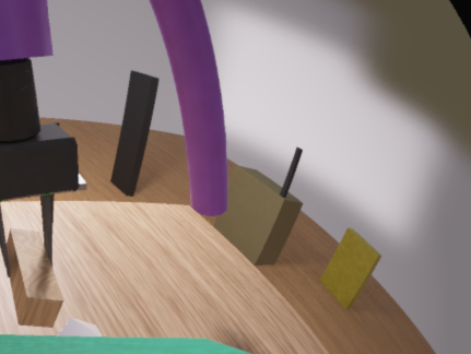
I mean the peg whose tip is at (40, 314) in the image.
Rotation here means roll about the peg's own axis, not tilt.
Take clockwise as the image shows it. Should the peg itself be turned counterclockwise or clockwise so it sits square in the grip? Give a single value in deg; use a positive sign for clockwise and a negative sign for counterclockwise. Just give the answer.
-18
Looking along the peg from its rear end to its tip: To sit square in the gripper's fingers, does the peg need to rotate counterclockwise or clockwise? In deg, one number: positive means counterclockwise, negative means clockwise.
-18
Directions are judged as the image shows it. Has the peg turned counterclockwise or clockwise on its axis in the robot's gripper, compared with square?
clockwise
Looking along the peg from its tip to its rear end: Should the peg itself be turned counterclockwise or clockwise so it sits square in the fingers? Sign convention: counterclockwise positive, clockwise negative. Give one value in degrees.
18
